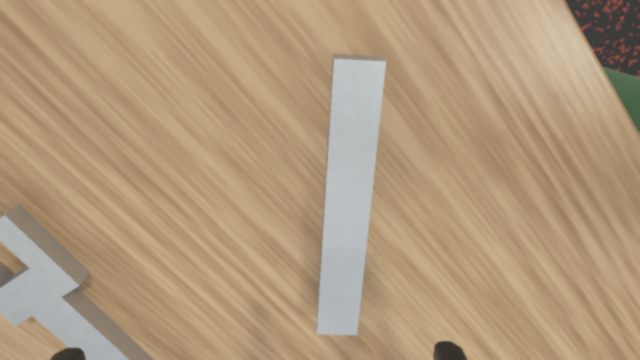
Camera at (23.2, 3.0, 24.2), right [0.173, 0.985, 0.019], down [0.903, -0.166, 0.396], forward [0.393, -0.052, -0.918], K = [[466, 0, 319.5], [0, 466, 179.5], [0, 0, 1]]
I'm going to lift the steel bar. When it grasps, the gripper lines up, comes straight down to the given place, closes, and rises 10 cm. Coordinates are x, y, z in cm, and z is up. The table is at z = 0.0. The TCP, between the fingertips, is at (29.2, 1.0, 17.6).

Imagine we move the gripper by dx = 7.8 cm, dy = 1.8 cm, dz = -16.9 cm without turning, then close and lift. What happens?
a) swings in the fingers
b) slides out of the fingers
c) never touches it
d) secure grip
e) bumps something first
d
